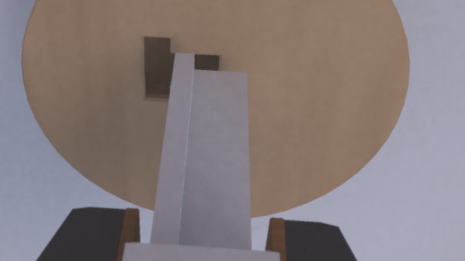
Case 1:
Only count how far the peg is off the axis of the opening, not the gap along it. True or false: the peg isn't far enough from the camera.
True
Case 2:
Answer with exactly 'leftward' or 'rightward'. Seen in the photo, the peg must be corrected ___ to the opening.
leftward
